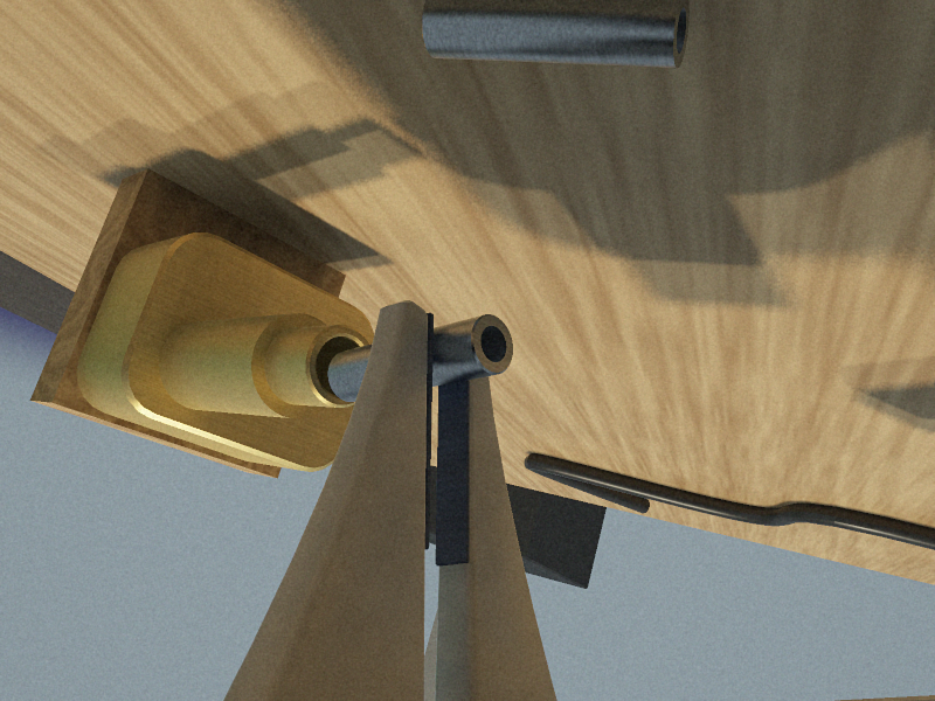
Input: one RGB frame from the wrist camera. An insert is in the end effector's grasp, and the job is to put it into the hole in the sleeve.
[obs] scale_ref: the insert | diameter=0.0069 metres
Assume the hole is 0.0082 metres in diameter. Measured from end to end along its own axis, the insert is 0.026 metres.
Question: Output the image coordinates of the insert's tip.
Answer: (349, 376)
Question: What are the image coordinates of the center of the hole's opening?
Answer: (343, 366)
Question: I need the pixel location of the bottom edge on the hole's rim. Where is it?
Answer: (342, 396)
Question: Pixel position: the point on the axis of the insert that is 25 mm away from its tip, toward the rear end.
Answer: (484, 346)
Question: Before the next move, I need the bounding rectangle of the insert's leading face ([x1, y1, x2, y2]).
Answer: [328, 350, 369, 402]
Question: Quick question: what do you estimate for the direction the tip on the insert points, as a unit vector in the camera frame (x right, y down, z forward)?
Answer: [-0.71, 0.15, 0.69]
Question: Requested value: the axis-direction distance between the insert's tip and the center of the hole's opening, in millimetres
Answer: 2.7 mm
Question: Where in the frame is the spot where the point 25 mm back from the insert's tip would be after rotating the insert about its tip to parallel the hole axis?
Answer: (475, 378)
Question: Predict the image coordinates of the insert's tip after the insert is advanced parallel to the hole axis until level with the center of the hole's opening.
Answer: (337, 376)
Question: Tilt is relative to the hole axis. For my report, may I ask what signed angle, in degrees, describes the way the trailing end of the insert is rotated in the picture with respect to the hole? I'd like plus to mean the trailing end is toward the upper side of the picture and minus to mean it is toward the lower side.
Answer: +8°
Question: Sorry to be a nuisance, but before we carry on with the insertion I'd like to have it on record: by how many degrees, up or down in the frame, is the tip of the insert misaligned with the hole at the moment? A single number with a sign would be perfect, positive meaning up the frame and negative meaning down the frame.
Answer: -8°
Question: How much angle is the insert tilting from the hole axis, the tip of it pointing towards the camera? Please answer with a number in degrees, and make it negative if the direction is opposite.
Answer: +4
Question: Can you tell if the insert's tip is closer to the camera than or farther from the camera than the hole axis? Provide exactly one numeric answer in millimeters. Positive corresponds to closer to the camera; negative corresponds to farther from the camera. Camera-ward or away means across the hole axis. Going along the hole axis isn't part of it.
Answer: +0.9
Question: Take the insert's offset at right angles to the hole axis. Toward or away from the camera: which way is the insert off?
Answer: Toward the camera
